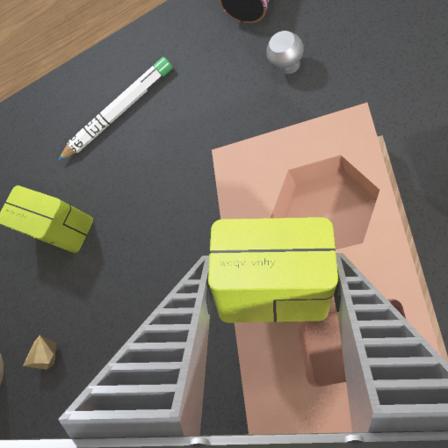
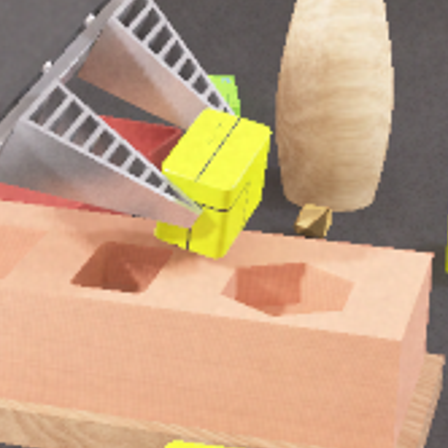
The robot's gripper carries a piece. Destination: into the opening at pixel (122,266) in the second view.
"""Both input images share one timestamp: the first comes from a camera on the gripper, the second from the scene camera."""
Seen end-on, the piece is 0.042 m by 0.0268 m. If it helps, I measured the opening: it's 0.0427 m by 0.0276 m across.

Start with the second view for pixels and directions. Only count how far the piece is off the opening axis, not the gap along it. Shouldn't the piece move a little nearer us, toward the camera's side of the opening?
Yes
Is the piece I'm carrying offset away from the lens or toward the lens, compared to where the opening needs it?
It's offset away from the lens.
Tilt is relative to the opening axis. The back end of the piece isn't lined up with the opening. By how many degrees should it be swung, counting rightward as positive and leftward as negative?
-4°
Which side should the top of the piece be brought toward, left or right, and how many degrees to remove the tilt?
Left, 4°
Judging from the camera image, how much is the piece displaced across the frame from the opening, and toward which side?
30.5 mm toward the right
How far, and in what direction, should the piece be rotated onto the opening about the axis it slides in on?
7 degrees counterclockwise
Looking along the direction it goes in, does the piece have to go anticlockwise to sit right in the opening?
Yes
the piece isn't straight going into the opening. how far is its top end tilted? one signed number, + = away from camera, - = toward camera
-18°
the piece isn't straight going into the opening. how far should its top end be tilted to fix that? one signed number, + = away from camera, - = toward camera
+18°
